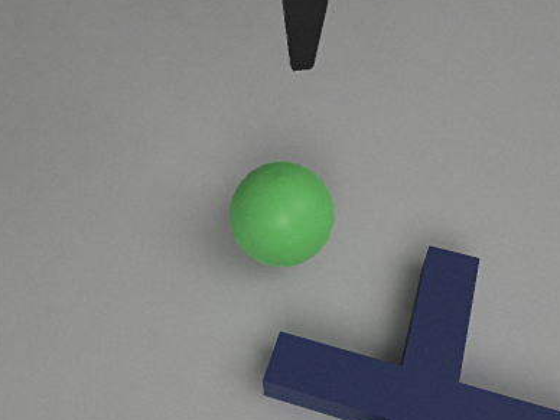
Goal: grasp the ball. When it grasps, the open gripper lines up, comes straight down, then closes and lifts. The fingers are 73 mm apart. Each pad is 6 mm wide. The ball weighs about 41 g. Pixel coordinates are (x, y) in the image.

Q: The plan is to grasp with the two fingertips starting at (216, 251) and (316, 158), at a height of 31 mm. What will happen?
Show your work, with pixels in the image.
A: Way in: clear.
The fingers overlap it by 20 mm from their tips.
Width at the pads: 47 mm
Once gripped, the pads press on it about 15° from head-on.
Weight: about 41 g
Center of mass: (282, 214), 7 mm horizontally from the middle of where it's gripped
The pads can hold that.
Answer: It's held firmly, and lifts cleanly.
